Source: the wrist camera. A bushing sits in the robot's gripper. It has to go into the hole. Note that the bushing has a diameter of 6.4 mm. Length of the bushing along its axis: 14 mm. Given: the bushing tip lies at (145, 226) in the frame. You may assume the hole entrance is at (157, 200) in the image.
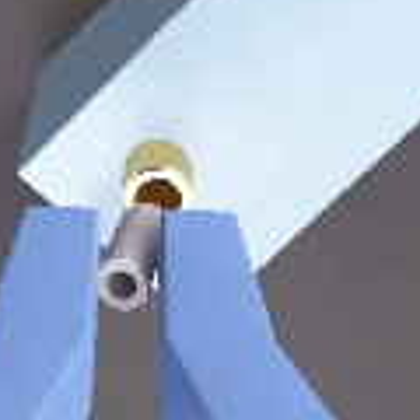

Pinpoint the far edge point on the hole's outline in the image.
(157, 222)
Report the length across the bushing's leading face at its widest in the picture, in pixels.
52 px
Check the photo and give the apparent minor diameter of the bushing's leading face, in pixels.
46 px
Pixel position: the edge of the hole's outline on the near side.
(157, 177)
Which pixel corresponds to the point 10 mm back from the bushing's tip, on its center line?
(129, 266)
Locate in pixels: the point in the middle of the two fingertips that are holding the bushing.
(129, 244)
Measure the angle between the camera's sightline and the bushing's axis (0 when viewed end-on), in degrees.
29°
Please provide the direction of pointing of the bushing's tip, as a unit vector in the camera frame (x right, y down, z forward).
[0.21, -0.30, 0.93]
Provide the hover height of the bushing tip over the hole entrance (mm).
12.4 mm
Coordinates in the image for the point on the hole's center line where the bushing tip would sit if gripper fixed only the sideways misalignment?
(158, 246)
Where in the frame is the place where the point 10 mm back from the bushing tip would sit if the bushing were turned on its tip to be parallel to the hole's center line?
(145, 267)
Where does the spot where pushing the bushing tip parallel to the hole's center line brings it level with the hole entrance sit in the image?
(146, 181)
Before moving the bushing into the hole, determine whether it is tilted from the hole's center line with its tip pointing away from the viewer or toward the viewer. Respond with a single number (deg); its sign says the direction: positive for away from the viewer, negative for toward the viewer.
0
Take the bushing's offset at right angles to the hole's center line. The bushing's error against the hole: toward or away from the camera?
Toward
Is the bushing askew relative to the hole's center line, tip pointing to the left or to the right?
right
